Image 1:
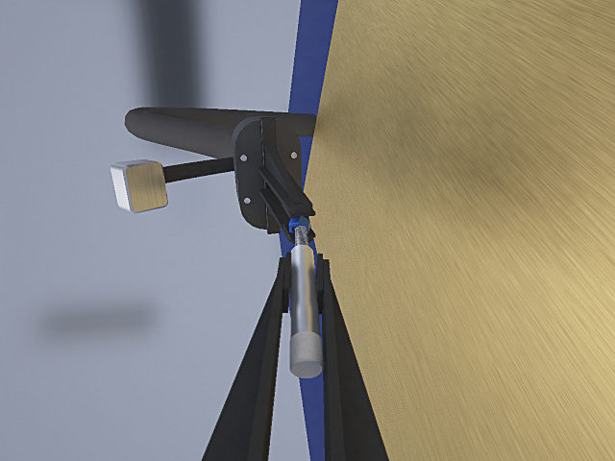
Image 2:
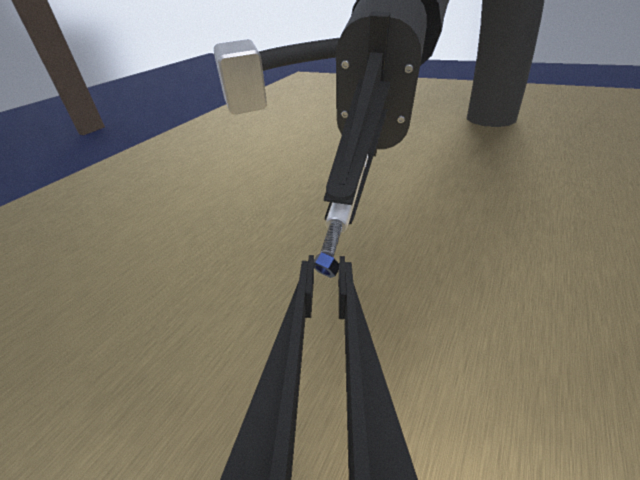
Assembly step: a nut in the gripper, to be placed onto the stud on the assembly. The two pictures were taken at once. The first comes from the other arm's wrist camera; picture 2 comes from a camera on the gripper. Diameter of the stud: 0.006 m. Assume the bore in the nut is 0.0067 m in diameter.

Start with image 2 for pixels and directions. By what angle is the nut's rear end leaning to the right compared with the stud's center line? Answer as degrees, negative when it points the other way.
-12
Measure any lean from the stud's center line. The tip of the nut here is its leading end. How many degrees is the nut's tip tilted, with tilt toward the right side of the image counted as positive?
12°
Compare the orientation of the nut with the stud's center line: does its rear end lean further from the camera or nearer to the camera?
further
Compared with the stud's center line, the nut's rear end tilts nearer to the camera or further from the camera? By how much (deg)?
further, 17 degrees
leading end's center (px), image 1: (298, 230)
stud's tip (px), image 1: (301, 230)
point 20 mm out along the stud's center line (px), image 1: (300, 209)
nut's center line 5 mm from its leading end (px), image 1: (300, 222)
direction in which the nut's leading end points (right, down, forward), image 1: [-0.22, 0.74, -0.63]
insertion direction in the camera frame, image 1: [0.04, 0.57, -0.82]
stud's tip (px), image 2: (326, 255)
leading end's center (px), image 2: (329, 259)
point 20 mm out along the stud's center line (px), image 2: (313, 296)
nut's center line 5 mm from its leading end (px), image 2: (323, 270)
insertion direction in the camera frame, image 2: [0.25, -0.72, 0.65]
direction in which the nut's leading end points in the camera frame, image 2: [0.48, -0.79, 0.38]
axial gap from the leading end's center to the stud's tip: 0.28 cm
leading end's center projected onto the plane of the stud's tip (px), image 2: (330, 254)
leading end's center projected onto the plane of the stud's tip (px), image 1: (298, 233)
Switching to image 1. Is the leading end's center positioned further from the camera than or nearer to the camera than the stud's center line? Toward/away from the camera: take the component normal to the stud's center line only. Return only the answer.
further
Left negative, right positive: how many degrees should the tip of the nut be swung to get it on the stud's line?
15°
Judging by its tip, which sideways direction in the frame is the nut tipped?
Left
